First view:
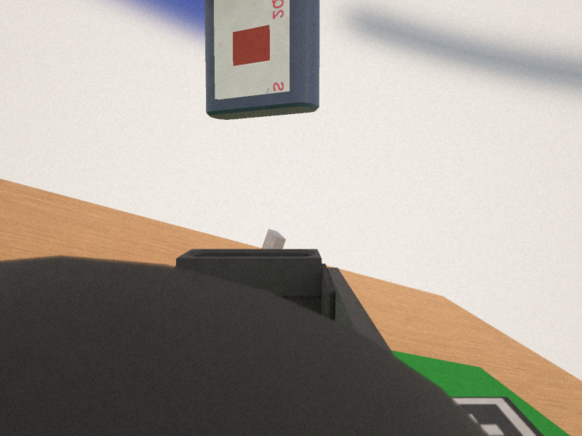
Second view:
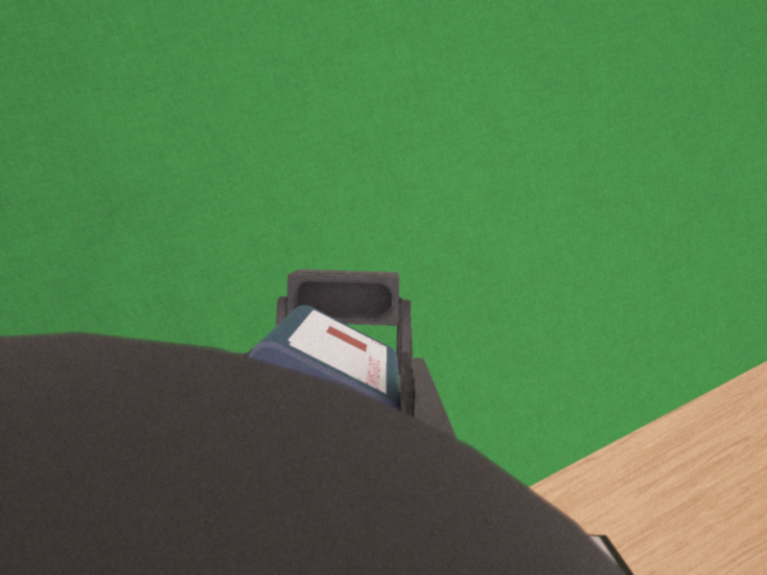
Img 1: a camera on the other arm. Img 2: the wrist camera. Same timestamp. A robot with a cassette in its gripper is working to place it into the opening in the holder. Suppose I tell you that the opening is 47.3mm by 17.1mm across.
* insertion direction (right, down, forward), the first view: [0.00, 1.00, 0.07]
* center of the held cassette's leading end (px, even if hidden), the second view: (342, 341)
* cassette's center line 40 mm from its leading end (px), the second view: (331, 370)
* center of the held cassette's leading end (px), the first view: (260, 113)
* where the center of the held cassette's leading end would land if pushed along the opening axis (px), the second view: (351, 317)
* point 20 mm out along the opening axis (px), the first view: (251, 201)
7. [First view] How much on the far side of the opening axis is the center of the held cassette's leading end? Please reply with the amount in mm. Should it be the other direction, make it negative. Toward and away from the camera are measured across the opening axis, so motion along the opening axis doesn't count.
-8
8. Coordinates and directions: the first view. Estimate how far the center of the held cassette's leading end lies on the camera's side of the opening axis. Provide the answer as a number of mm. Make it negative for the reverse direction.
8
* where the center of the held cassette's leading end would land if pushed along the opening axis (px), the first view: (261, 256)
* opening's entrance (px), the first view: (251, 252)
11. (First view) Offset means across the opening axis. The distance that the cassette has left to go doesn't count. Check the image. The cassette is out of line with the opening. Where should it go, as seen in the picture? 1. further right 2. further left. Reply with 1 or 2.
2
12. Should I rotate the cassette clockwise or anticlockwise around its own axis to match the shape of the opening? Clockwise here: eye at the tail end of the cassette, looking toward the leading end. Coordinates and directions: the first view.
anticlockwise
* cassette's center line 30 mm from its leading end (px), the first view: (260, 28)
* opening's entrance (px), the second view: (342, 300)
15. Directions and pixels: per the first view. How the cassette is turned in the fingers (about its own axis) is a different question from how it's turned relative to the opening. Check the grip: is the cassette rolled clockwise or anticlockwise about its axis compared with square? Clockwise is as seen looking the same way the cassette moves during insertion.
clockwise
